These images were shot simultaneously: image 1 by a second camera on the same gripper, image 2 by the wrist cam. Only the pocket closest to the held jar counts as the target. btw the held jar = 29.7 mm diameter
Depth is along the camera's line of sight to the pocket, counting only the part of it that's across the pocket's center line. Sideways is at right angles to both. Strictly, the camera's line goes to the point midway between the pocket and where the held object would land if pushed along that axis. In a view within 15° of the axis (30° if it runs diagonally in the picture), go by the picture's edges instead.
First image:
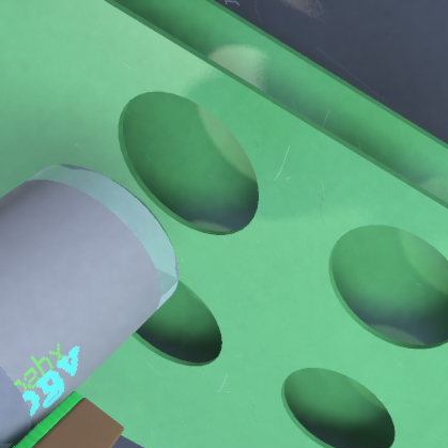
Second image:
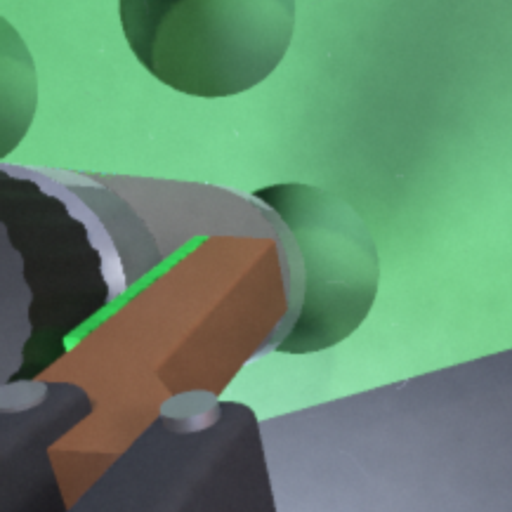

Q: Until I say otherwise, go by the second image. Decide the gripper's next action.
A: It's lined up and straight, so guide it straight in.

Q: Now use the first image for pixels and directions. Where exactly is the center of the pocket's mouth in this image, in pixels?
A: (188, 167)

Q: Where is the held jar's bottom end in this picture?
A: (112, 233)

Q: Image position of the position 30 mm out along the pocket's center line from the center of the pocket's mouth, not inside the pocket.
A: (92, 245)

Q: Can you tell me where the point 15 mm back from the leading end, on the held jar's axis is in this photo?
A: (56, 279)

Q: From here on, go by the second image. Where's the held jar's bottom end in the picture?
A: (219, 277)

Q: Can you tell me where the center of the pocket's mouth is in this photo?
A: (293, 268)

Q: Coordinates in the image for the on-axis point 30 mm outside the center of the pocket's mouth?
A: (208, 275)

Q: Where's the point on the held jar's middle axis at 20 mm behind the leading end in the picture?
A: (145, 282)

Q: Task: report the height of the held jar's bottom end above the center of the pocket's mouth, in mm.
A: 25.5

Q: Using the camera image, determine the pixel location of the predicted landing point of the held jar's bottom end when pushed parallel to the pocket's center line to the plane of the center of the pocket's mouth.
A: (290, 271)

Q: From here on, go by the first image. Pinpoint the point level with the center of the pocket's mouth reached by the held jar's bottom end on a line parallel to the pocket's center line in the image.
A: (191, 168)
